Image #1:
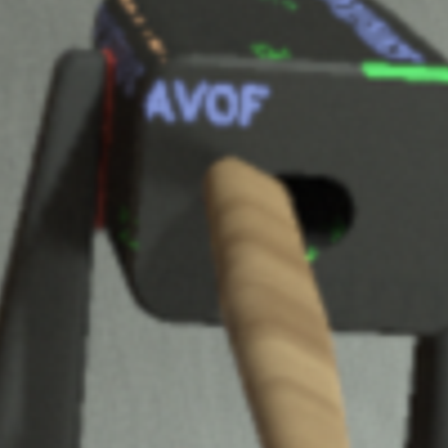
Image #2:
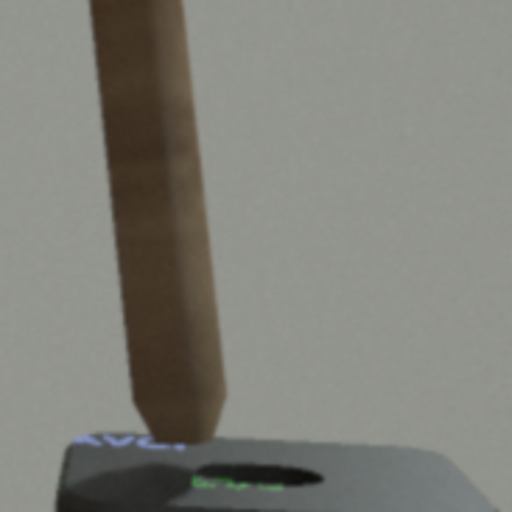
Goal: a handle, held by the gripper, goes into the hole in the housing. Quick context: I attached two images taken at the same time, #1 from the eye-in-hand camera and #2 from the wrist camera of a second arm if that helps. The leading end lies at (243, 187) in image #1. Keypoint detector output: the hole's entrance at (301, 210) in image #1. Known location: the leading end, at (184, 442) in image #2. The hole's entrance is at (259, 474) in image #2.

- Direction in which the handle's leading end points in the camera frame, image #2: [0.10, 0.99, -0.06]

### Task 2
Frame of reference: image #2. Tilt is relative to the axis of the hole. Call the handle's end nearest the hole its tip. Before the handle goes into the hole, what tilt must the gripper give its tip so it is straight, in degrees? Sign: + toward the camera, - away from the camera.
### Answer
-3.2°

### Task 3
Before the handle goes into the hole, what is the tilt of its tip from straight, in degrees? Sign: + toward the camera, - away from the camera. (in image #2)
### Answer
+3.2°
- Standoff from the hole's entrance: 2.0 mm

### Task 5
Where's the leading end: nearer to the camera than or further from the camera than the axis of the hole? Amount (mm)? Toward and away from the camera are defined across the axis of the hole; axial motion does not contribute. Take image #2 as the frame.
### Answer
2.3 mm further

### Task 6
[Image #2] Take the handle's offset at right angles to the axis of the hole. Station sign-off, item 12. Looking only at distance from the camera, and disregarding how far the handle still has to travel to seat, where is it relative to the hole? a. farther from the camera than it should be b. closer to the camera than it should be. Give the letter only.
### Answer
a

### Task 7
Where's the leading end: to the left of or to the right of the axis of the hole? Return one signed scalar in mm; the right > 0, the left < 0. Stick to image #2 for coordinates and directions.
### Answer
-6.8

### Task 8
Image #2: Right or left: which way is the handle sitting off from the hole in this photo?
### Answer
left
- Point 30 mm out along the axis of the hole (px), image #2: (271, 138)

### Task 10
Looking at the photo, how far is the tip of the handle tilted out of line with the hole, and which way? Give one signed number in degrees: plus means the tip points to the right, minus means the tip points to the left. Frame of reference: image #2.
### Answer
8.3°

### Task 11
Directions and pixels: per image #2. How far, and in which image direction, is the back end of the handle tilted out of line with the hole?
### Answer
8.3° to the left
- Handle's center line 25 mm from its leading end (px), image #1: (257, 244)
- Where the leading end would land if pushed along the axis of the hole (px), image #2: (183, 463)
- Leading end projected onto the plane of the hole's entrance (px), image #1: (240, 181)

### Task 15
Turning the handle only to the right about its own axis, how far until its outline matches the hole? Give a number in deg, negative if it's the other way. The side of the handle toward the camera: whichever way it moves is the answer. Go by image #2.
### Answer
25.1

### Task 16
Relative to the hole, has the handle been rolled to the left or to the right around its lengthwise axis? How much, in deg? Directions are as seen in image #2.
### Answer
25.1° left
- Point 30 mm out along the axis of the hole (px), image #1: (370, 308)

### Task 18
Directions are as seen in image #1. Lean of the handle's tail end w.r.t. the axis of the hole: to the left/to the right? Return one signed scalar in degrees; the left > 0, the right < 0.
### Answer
7.7

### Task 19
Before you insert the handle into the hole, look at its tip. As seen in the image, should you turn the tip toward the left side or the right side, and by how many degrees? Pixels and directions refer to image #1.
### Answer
The left side, 7.7 degrees
